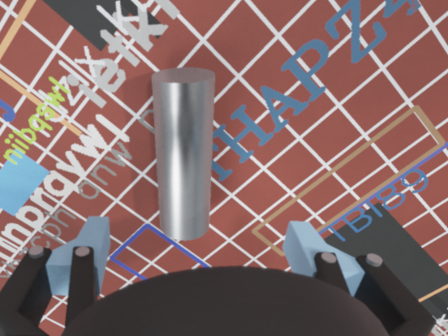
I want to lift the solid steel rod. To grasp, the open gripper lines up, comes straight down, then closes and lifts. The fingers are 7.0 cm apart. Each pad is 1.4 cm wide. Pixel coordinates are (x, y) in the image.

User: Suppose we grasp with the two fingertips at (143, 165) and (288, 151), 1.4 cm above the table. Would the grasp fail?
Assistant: No
